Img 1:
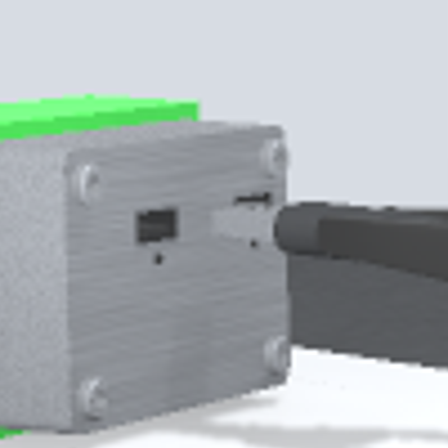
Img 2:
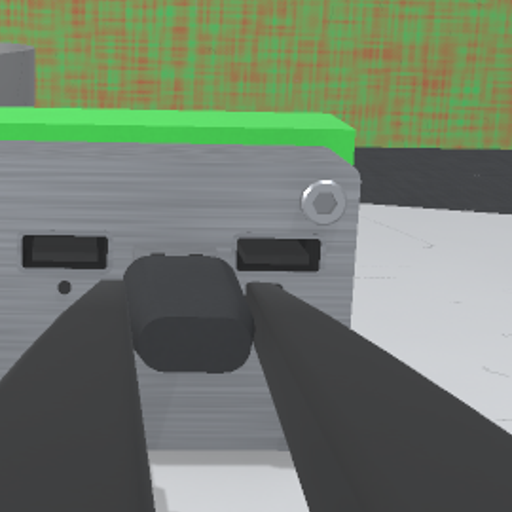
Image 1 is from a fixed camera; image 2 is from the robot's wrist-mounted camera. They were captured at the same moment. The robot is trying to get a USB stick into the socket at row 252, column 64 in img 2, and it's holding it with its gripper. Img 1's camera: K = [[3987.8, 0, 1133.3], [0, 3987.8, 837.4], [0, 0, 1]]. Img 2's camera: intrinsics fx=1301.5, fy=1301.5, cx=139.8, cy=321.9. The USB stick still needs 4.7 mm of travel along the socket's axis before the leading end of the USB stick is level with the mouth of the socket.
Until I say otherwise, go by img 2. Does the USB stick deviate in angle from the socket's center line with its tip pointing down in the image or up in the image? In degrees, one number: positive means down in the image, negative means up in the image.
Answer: -2.1
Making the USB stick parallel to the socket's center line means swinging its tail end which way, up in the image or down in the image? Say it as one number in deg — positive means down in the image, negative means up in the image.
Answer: -2.1
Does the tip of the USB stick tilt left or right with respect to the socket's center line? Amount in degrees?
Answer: Right, 0.5°
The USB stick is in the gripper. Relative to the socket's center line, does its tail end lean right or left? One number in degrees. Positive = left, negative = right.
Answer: 0.5
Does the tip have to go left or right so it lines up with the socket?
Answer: Left
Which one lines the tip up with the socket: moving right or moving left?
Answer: Left
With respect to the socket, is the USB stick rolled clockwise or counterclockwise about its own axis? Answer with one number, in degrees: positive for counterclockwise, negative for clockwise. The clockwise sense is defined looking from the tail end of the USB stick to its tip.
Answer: -0.2
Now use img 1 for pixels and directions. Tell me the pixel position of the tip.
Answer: (230, 219)
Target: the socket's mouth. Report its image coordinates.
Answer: (156, 225)
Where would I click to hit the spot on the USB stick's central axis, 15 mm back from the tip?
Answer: (311, 228)
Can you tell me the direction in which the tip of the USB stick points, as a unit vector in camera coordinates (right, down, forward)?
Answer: [-0.95, -0.14, 0.27]
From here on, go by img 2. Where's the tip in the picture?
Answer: (173, 260)
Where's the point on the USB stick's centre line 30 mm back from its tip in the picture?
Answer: (190, 324)
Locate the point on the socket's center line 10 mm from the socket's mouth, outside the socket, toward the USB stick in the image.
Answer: (64, 268)
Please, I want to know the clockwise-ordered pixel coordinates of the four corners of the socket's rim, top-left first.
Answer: (22, 234), (107, 236), (107, 269), (22, 268)
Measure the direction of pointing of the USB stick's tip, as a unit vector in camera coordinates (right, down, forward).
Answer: [-0.04, -0.31, 0.95]
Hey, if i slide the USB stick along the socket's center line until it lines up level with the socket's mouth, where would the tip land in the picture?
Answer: (171, 252)
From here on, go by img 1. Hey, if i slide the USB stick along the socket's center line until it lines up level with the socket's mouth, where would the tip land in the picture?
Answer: (205, 217)
